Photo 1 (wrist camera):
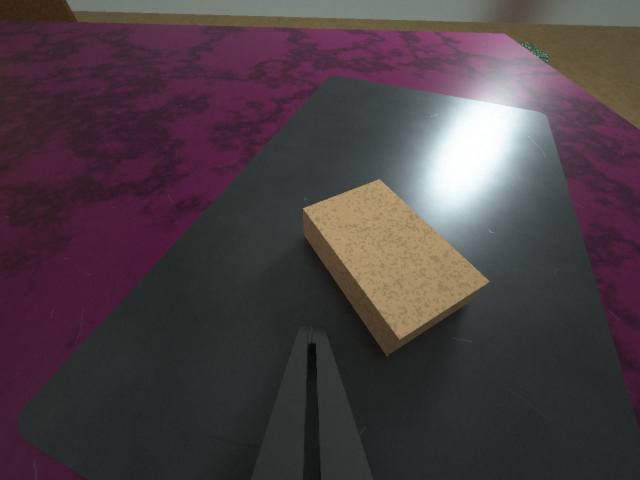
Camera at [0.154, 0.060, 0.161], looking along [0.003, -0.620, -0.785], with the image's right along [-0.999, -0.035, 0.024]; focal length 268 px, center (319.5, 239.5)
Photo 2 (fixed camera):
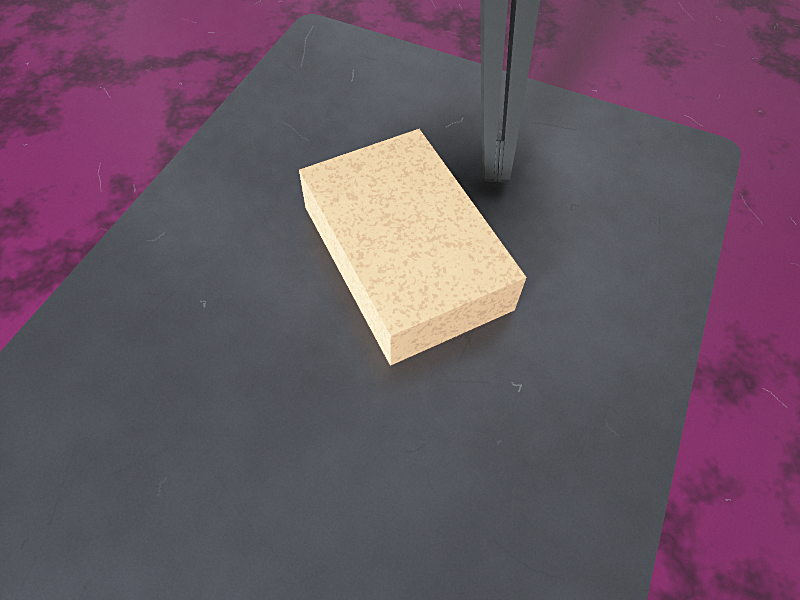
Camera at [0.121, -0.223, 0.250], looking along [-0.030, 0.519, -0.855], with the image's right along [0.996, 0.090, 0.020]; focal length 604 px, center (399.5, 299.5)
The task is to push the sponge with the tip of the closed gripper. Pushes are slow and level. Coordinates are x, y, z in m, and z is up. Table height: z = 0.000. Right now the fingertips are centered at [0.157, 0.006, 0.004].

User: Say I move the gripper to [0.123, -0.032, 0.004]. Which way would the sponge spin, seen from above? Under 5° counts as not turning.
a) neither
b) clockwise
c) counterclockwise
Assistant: a

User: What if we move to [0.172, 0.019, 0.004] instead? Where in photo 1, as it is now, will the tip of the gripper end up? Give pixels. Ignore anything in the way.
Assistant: [283, 355]
